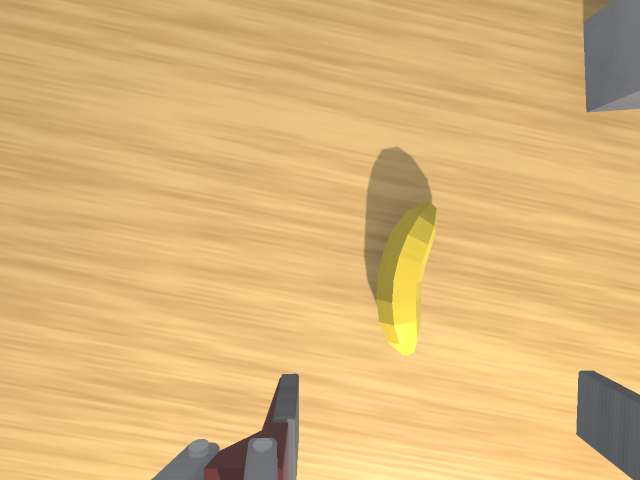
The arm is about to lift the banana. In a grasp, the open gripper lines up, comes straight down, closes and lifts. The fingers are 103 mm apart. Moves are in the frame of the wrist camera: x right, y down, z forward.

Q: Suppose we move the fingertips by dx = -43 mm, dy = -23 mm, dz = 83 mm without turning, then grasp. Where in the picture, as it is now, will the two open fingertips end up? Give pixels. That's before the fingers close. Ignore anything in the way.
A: [237, 301] and [403, 300]

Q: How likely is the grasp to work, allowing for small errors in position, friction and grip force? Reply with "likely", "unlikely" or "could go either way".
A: unlikely
